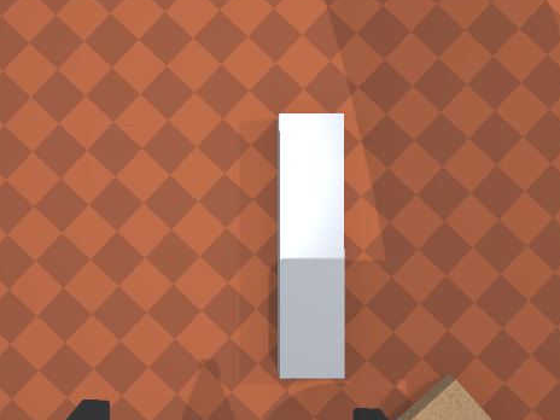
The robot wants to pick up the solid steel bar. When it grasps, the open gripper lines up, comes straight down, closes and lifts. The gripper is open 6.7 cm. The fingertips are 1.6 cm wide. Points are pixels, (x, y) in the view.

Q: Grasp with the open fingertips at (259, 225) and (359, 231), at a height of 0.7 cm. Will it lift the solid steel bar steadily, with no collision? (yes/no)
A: yes
